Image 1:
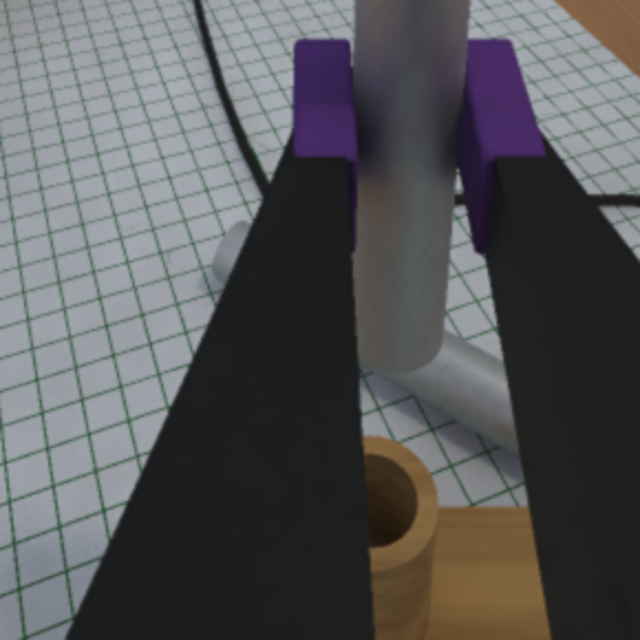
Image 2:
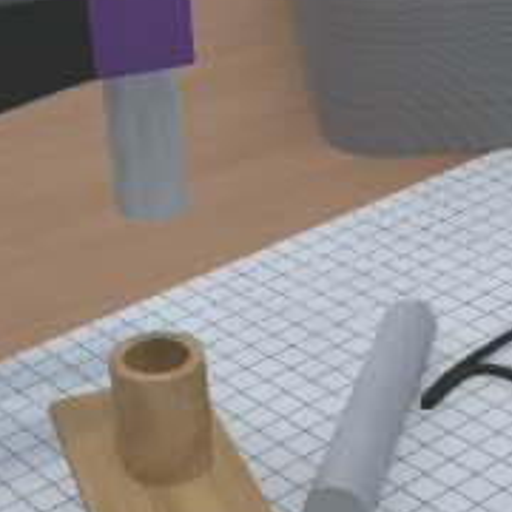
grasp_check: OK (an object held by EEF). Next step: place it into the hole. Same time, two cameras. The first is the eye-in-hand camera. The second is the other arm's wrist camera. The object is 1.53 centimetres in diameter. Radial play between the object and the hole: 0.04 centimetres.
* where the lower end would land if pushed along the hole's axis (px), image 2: (167, 359)
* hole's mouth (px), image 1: (371, 498)

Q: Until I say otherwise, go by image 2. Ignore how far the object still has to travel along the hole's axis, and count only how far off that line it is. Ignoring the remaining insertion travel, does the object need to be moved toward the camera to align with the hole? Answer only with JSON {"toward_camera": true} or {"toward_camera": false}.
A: {"toward_camera": false}

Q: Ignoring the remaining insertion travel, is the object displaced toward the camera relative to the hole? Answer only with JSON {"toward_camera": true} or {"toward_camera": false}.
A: {"toward_camera": true}
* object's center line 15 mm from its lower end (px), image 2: (143, 136)
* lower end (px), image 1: (394, 330)

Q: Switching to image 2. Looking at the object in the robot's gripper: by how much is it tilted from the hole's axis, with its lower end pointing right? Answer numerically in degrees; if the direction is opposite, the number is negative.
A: 0
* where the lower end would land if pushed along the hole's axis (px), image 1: (386, 487)
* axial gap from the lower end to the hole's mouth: 38 mm
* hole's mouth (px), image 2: (156, 355)
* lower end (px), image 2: (151, 204)
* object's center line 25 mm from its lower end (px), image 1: (401, 208)
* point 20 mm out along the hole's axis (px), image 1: (374, 419)
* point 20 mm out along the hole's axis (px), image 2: (147, 278)
